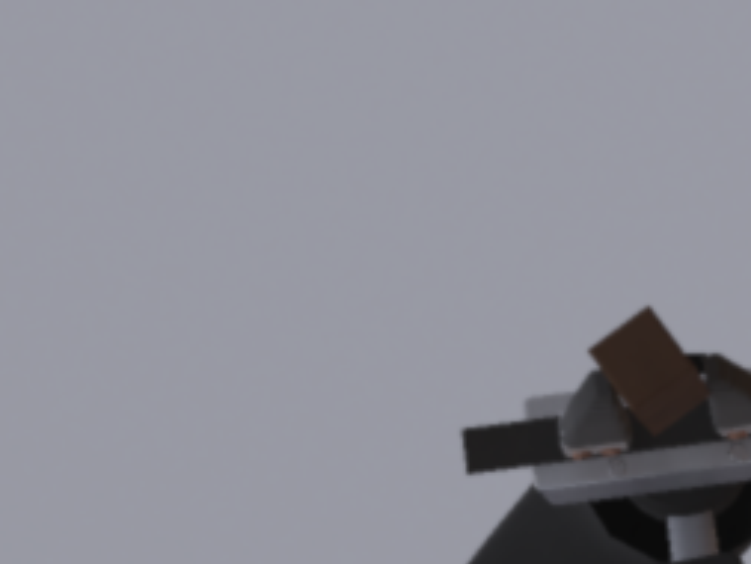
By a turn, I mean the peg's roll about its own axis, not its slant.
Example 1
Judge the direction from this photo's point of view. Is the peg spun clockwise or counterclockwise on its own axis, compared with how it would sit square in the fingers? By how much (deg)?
counterclockwise, 28°
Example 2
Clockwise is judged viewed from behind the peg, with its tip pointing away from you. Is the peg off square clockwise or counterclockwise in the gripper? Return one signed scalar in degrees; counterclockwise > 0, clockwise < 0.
-28
